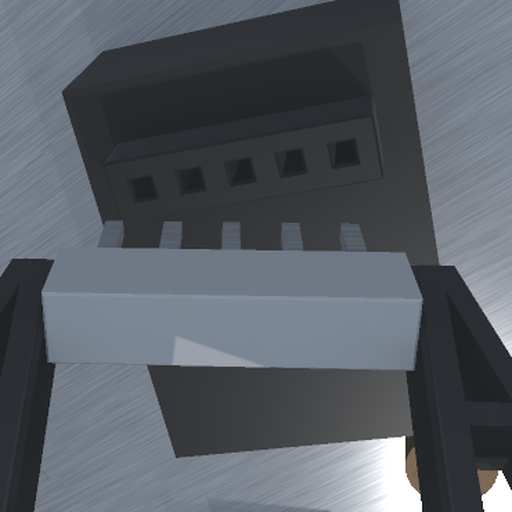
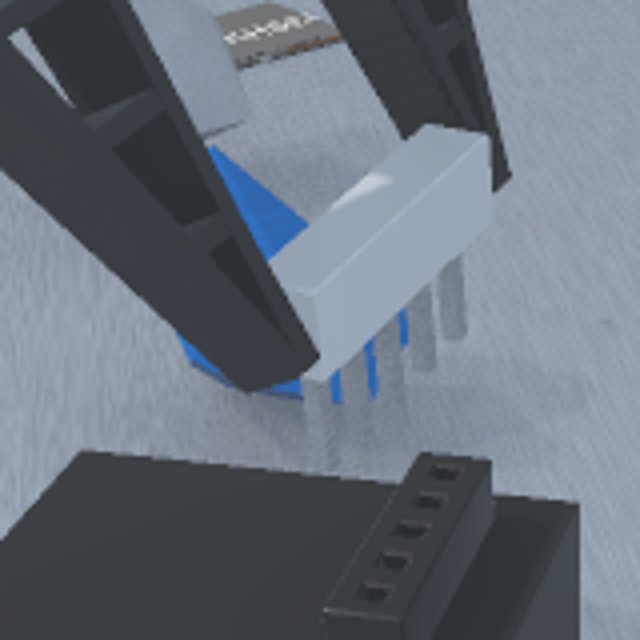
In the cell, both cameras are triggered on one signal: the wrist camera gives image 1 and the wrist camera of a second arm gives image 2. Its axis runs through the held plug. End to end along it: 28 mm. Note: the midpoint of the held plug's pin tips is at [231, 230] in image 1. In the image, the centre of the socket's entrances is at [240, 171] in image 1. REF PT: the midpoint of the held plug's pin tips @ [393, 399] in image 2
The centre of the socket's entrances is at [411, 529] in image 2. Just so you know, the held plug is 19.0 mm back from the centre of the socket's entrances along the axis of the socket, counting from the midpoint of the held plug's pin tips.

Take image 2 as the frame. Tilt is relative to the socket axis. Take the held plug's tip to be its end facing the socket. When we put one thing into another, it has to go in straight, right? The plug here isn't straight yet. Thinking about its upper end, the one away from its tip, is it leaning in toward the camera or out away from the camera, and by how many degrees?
In toward the camera, 7 degrees.

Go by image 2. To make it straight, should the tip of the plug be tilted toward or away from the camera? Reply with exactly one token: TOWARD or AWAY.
TOWARD

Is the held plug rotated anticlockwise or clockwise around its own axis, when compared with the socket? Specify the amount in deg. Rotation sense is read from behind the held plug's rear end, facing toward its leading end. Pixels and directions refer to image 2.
14 degrees clockwise

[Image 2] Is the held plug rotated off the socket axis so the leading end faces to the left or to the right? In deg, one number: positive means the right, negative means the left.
3

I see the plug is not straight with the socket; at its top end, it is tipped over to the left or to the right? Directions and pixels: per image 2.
It is tipped to the left.

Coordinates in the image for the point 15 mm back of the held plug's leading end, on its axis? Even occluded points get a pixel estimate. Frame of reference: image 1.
[230, 279]

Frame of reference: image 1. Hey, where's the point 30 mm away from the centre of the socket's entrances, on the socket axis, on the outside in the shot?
[211, 258]

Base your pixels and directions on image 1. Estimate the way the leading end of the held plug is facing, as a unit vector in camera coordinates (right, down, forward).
[0.05, -0.43, 0.90]

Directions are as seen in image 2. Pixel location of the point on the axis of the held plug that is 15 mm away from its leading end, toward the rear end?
[382, 296]

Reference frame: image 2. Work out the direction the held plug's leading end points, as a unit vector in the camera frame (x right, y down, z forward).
[0.09, 0.81, 0.57]

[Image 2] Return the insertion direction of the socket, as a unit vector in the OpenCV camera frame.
[0.05, 0.88, 0.47]

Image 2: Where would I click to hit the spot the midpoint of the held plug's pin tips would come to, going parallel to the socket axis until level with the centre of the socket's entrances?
[399, 531]

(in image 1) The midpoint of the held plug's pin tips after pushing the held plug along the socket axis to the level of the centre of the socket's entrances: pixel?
[247, 178]

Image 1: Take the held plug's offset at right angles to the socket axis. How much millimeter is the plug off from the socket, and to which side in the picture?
1.4 mm to the right
